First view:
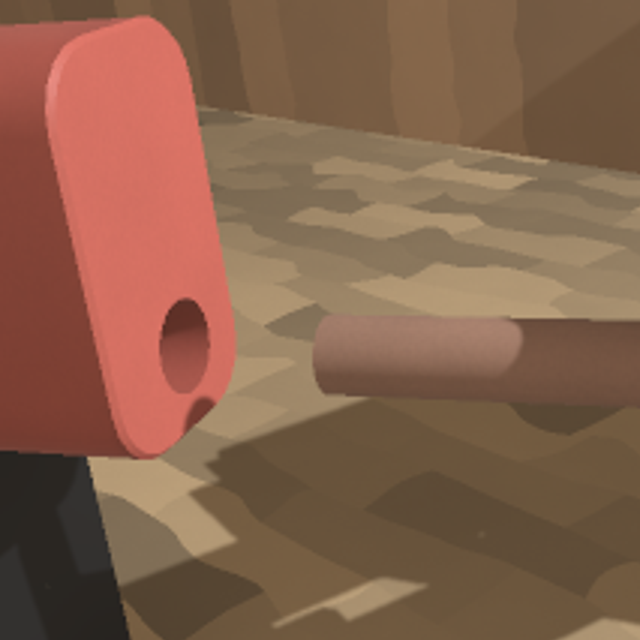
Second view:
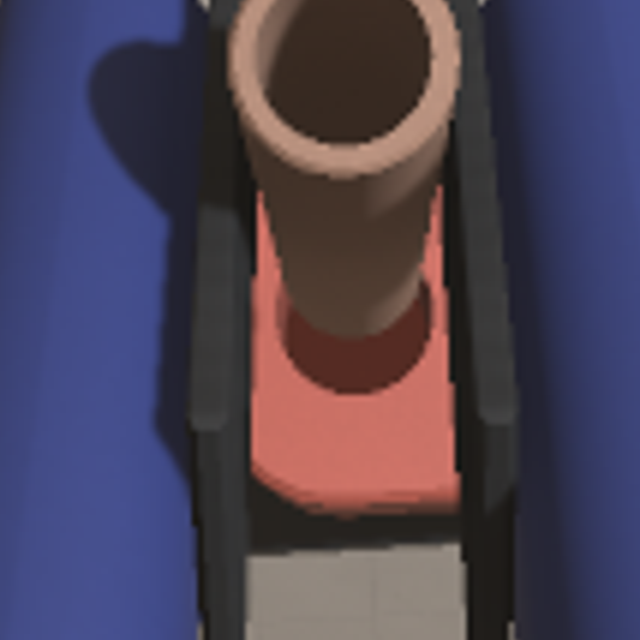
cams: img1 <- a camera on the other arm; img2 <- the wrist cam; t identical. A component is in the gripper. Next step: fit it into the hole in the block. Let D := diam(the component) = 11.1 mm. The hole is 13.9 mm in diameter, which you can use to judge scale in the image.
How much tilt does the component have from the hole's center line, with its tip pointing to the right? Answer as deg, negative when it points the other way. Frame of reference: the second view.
0
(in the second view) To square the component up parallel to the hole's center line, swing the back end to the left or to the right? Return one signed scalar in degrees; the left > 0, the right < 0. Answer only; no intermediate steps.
0
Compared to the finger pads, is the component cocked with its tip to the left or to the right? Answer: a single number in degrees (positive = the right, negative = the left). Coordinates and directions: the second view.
0
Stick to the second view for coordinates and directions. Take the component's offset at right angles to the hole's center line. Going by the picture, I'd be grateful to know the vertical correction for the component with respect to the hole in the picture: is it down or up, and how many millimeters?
Down, 1.3 mm
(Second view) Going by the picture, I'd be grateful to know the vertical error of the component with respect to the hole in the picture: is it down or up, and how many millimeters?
Up, 1.3 mm
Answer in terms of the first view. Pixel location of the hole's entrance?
[185, 346]
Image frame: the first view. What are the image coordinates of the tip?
[329, 354]
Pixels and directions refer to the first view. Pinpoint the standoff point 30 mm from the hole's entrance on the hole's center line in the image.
[379, 352]
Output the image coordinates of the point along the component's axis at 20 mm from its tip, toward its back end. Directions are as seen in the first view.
[468, 358]
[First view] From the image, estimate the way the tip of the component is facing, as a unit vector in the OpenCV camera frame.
[-0.94, -0.03, 0.33]
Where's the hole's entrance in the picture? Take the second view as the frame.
[354, 311]
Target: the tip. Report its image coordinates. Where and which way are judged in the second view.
[351, 263]
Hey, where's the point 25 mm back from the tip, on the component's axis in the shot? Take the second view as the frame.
[349, 218]
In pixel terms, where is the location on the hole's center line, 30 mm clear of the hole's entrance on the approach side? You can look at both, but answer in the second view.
[351, 269]
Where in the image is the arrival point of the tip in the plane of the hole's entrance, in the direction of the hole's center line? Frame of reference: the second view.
[353, 296]
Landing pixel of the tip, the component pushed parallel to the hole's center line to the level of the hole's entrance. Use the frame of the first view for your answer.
[181, 349]
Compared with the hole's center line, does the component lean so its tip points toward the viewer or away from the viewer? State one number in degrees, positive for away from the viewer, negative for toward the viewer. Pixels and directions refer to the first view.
0
